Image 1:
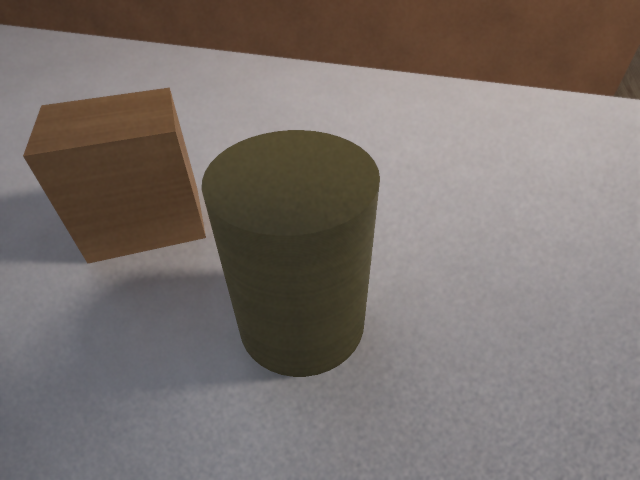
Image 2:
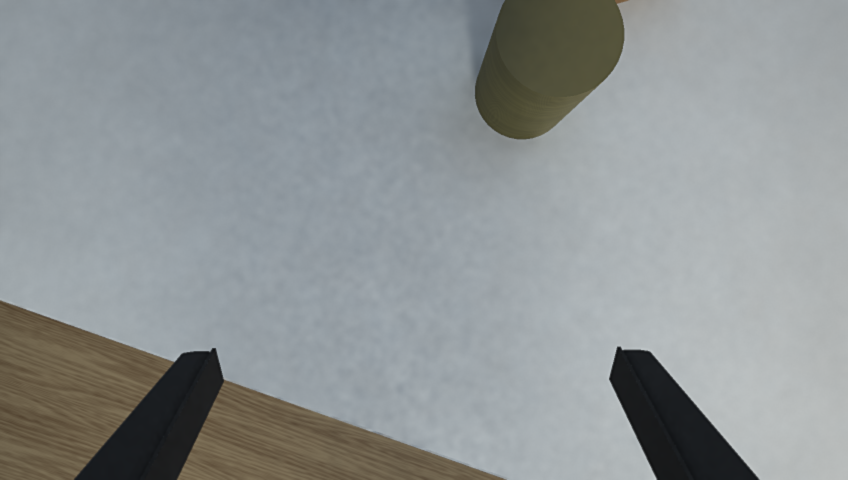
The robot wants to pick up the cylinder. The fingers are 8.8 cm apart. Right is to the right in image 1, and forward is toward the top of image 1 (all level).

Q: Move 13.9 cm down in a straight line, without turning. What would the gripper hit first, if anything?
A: Nothing
